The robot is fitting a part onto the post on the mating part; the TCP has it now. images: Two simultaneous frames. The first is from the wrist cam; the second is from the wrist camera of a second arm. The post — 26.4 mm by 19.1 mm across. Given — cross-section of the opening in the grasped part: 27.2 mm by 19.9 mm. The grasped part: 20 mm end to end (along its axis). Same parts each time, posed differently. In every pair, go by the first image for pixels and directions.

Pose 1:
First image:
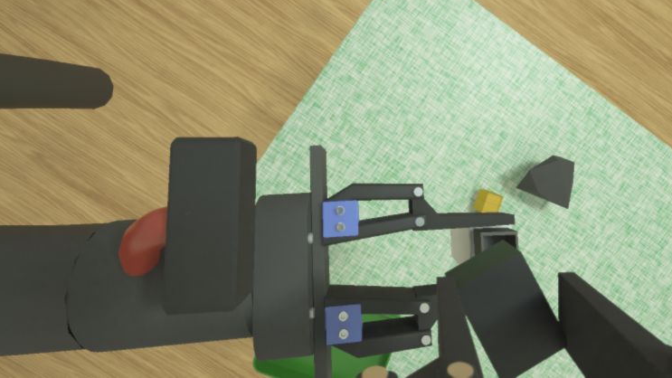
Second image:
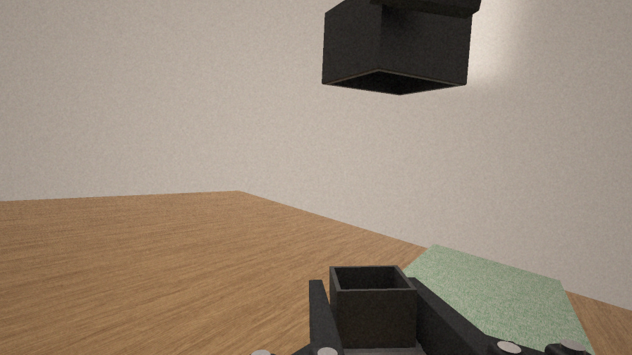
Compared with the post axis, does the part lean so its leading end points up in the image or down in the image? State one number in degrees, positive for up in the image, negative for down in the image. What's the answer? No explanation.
3
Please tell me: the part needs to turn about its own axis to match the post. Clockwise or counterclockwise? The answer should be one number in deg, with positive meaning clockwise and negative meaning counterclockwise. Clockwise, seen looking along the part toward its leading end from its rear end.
27

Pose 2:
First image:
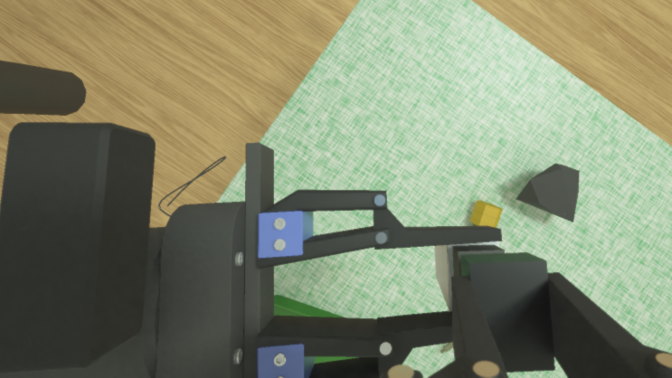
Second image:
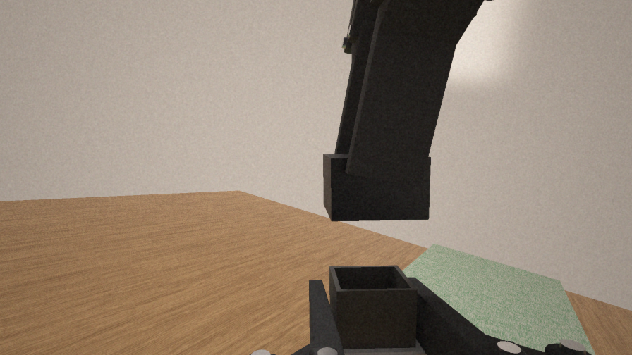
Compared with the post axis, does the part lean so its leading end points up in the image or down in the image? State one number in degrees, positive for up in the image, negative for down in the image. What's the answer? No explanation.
0
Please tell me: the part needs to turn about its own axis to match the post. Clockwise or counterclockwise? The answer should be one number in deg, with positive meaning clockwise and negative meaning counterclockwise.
0
